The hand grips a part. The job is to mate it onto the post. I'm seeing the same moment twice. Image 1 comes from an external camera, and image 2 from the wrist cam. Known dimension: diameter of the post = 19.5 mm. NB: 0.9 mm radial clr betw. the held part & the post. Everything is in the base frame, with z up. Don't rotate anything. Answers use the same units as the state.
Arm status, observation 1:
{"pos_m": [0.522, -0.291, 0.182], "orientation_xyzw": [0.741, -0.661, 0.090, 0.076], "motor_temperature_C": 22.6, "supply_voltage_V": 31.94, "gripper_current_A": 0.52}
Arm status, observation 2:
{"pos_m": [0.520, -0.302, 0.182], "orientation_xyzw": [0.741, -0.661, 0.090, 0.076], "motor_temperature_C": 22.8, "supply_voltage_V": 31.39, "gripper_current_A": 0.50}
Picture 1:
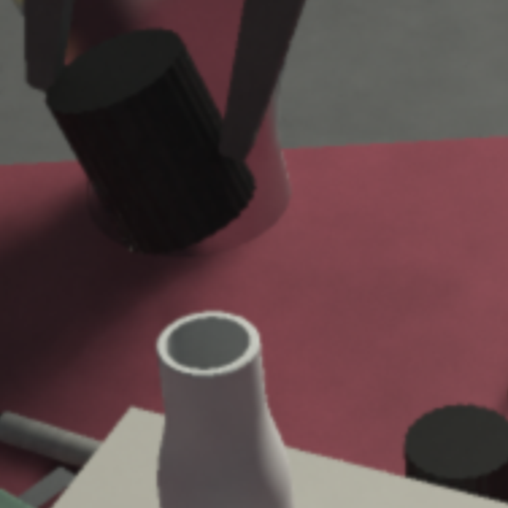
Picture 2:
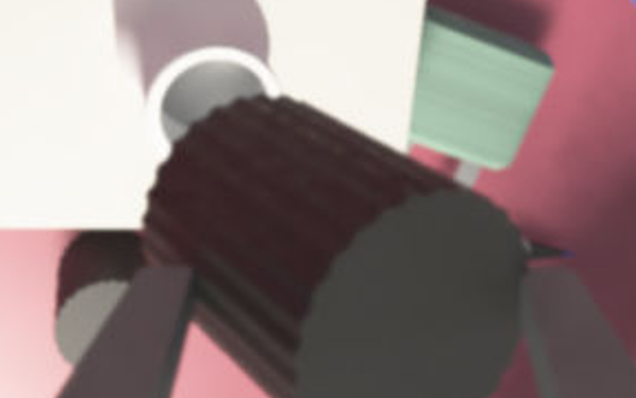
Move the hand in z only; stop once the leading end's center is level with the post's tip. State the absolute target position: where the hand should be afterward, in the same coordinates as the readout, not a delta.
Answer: [0.520, -0.302, 0.150]
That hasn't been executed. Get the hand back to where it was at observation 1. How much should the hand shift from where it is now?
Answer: [0.002, 0.011, 0.000]
